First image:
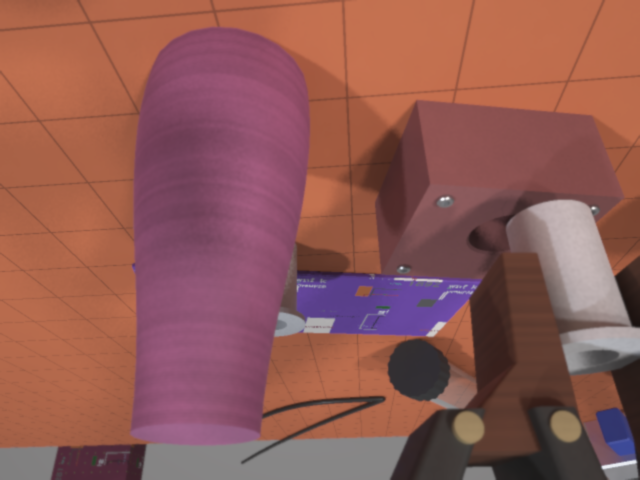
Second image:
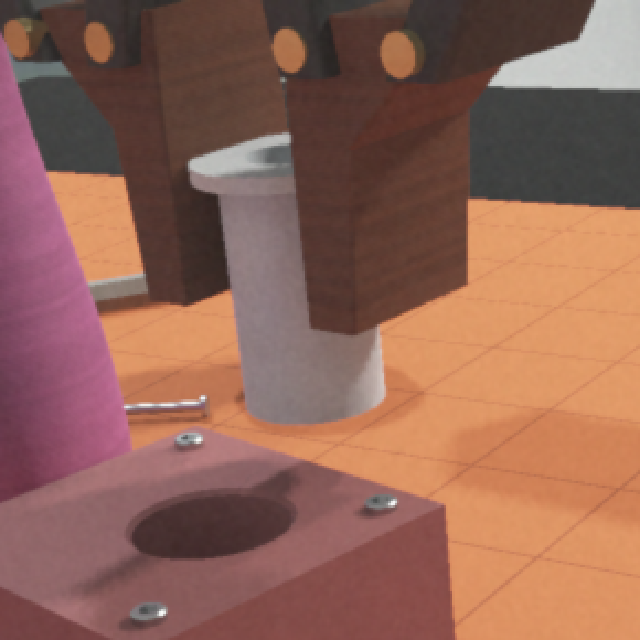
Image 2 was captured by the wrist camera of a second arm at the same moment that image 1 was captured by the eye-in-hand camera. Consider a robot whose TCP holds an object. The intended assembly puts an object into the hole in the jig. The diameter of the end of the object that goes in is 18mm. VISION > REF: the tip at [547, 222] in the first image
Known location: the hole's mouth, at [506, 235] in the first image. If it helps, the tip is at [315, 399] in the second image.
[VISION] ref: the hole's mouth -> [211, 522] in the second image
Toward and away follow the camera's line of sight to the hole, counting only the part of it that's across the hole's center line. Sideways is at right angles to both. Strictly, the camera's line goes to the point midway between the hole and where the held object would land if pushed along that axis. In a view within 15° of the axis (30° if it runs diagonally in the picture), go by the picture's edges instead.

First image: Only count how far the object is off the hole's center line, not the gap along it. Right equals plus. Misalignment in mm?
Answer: 9.8 mm

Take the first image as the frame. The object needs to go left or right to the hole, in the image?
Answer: Left

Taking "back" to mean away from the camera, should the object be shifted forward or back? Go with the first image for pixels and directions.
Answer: back
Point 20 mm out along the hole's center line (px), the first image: [523, 304]
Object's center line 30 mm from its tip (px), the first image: [585, 351]
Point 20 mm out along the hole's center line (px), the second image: [188, 367]
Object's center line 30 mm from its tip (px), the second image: [289, 165]
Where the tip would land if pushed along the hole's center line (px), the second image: [322, 463]
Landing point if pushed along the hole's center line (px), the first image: [538, 190]
